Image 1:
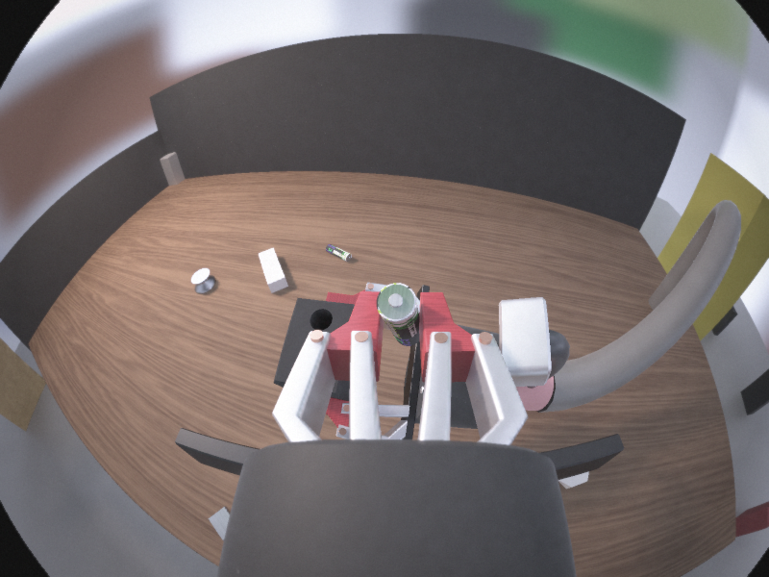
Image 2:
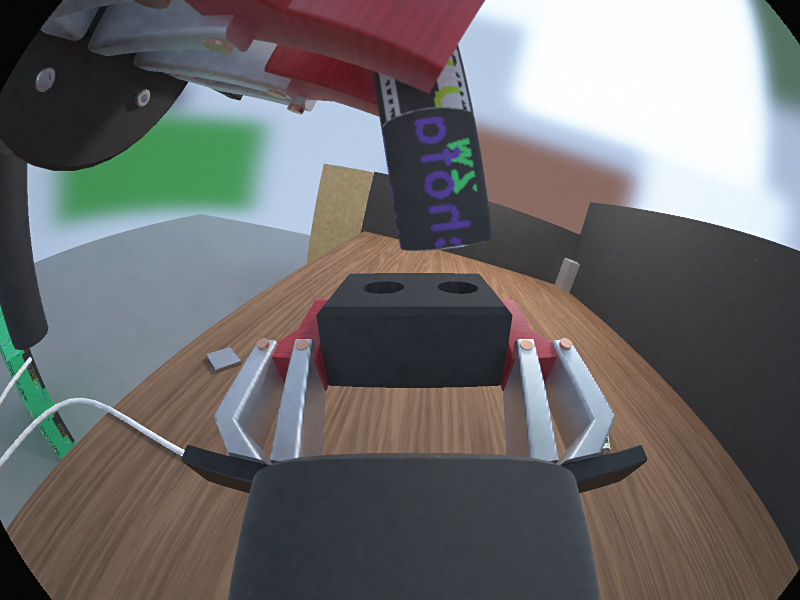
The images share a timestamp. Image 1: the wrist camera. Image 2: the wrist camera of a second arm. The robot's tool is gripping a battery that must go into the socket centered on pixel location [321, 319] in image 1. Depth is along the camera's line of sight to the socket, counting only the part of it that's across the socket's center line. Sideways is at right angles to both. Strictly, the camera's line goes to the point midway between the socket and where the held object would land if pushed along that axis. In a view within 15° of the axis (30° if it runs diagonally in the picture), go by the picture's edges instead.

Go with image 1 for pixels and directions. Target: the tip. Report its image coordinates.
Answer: (408, 332)

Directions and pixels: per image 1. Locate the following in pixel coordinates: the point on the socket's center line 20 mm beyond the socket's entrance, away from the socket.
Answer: (311, 305)

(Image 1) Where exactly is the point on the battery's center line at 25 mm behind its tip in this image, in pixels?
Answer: (403, 320)

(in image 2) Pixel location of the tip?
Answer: (446, 243)

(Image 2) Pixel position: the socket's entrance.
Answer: (457, 287)

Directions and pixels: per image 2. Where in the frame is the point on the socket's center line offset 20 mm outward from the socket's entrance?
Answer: (460, 234)

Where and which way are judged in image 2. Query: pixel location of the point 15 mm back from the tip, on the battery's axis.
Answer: (432, 148)

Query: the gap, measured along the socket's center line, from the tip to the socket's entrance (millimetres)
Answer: 25.4

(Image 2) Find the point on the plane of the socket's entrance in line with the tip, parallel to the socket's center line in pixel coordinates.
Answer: (440, 381)

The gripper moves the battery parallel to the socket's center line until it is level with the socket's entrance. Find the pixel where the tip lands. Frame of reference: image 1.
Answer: (408, 347)

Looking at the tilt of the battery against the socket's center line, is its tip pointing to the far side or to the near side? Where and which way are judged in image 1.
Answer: far side

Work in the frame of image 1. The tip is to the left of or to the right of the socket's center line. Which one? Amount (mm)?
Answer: 43.3 mm right

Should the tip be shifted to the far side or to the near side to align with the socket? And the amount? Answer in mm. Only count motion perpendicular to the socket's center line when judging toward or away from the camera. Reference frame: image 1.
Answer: 41.9 mm to the far side

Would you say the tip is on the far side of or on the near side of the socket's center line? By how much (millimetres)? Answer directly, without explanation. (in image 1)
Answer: 41.9 mm to the near side

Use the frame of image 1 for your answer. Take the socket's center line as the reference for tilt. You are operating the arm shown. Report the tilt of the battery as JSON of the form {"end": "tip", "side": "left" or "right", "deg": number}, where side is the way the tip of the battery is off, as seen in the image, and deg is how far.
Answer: {"end": "tip", "side": "right", "deg": 7.6}

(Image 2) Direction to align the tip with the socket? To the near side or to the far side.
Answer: far side

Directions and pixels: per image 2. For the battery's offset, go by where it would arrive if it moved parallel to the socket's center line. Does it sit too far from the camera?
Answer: No.
